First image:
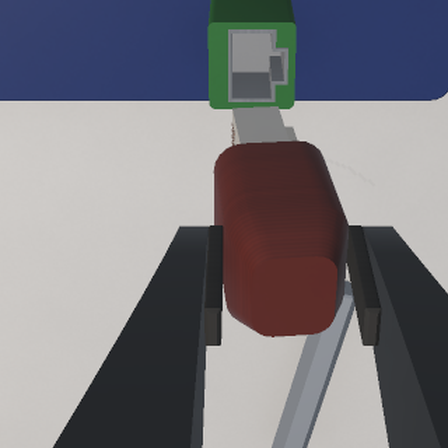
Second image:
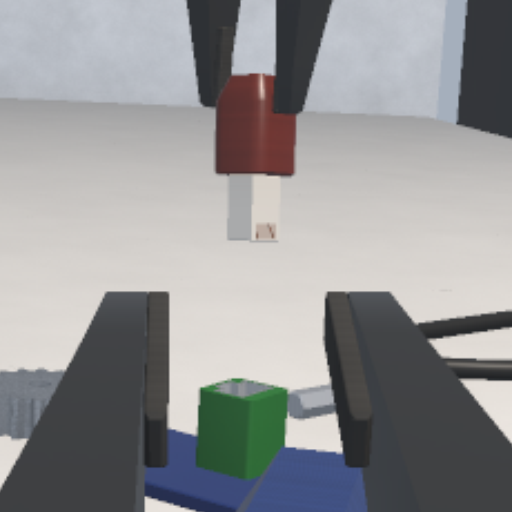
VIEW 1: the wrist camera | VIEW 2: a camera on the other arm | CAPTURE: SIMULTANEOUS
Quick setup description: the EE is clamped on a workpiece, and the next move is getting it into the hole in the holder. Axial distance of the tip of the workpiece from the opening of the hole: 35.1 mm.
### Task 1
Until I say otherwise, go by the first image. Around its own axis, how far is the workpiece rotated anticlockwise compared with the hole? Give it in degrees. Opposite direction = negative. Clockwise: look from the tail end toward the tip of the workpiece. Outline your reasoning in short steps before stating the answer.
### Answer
Across its tip, its midline runs from (224, 144) to (284, 141)
Matched to the hole, that would run from (224, 144) to (284, 141)
So it's rolled about 0°
So: 0

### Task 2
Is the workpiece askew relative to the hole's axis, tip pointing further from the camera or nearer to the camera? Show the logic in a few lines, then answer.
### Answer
Tip at (254, 142)
30 mm back along its center line: (284, 260)
If it were straight, that would be at (258, 240)
The difference has a component of 22.0 px further from the camera
At about 7.36 px/mm, that's 22.0 / 7.36 = 3.0 mm
Its tail end leans asin(3.0 / 30) = 6° that way, so its tip points nearer to the camera
So: nearer

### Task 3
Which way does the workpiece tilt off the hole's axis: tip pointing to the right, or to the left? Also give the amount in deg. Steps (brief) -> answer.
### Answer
Tip at (254, 142)
30 mm back along its center line: (284, 260)
If it were straight, that would be at (258, 240)
The difference has a component of 25.8 px to the right
At about 8.41 px/mm, that's 25.8 / 8.41 = 3.1 mm
Its tail end leans asin(3.1 / 30) = 6° that way, so its tip points to the left
So: 6 deg left
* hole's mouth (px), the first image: (251, 66)
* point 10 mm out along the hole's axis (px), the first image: (252, 85)
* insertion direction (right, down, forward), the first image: [0.00, -0.46, 0.89]
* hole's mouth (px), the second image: (244, 389)
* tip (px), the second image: (253, 240)
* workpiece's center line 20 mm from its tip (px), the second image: (255, 153)
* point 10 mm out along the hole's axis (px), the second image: (246, 347)
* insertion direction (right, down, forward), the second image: [-0.05, 0.98, 0.18]
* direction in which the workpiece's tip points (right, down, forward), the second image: [-0.02, 1.00, 0.04]
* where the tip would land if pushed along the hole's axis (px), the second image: (244, 389)
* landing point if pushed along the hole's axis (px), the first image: (251, 66)
